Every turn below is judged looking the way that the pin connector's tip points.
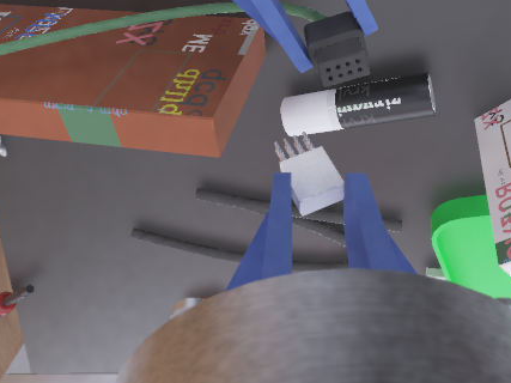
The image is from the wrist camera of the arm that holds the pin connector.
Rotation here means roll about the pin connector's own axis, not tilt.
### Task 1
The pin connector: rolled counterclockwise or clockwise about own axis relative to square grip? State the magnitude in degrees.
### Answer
7° counterclockwise

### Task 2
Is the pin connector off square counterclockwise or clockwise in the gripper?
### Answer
counterclockwise
